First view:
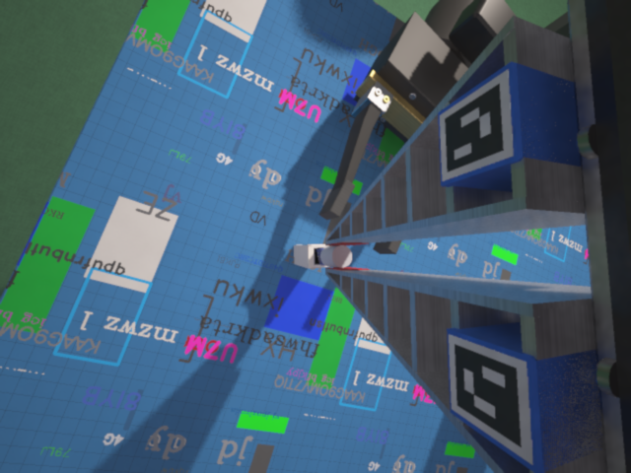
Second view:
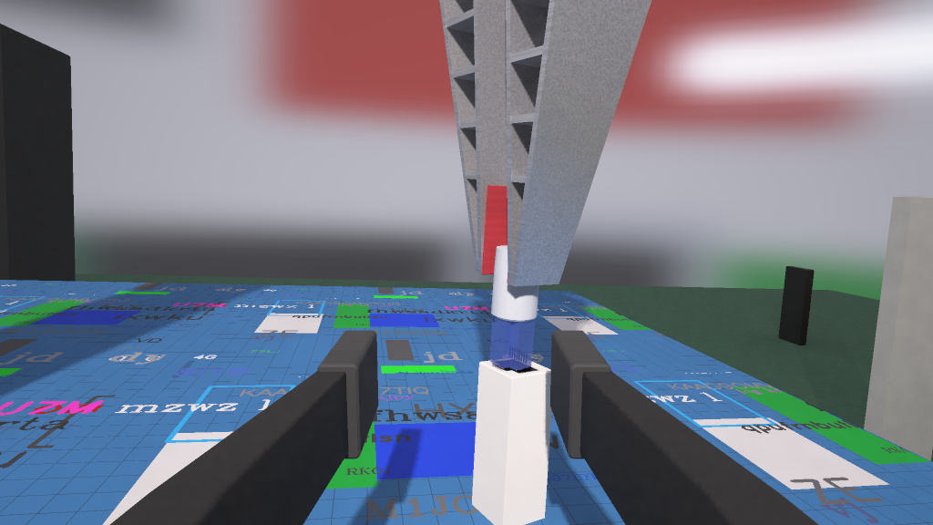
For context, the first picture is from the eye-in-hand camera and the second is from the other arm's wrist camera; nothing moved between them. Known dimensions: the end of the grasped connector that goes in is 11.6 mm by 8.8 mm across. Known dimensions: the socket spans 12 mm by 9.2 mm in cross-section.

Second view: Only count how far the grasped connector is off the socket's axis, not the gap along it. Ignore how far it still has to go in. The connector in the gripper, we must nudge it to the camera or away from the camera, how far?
Away from the camera, 1.1 mm.

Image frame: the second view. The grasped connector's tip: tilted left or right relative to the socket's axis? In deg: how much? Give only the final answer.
left, 1°

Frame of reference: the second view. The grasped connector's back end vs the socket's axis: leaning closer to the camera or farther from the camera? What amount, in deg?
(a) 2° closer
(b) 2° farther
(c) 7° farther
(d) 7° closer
a

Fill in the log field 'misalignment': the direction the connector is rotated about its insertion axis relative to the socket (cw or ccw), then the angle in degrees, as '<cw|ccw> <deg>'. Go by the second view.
ccw 9
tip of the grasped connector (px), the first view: (322, 256)
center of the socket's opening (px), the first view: (318, 256)
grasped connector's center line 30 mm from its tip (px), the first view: (338, 256)
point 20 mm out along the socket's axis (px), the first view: (328, 257)
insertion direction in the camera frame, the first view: [-0.30, 0.03, 0.95]
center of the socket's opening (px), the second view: (516, 366)
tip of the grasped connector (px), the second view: (510, 363)
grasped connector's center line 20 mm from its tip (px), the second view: (514, 300)
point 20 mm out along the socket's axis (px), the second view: (520, 302)
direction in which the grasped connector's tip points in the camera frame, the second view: [-0.06, 0.99, 0.14]
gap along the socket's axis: 1.0 mm
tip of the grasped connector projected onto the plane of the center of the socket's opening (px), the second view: (510, 366)
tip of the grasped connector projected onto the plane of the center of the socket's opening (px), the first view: (321, 256)
